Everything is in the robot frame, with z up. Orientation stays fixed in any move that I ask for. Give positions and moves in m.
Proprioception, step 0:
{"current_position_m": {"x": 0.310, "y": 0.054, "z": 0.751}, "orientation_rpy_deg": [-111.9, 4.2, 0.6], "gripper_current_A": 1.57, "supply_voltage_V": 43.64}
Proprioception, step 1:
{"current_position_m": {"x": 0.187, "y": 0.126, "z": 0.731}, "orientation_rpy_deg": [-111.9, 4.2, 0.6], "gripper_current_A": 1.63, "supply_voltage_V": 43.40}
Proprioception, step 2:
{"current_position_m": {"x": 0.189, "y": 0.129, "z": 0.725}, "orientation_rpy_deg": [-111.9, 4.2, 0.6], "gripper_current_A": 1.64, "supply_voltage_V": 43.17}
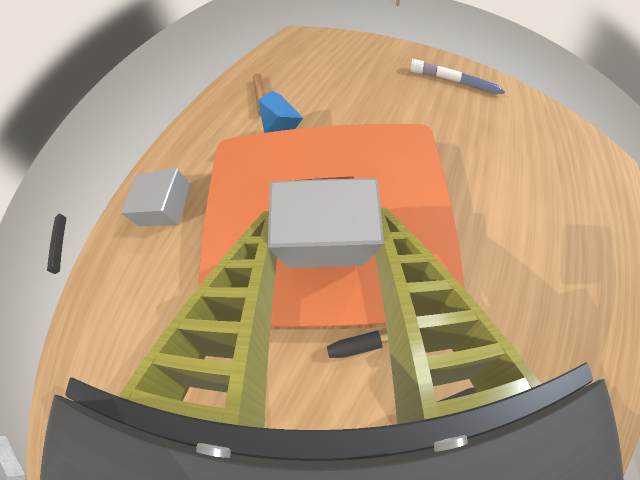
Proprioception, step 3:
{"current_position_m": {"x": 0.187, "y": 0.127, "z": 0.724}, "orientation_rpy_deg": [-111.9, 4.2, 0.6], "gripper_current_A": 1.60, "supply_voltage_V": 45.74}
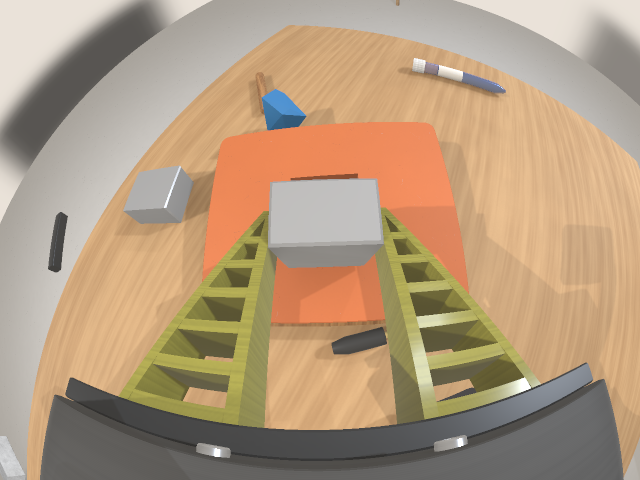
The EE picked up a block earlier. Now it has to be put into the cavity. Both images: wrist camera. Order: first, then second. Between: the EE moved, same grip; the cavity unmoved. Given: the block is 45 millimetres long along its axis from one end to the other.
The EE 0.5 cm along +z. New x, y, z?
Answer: {"x": 0.187, "y": 0.127, "z": 0.729}
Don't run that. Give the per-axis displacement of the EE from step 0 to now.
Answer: {"x": -0.123, "y": 0.073, "z": -0.027}
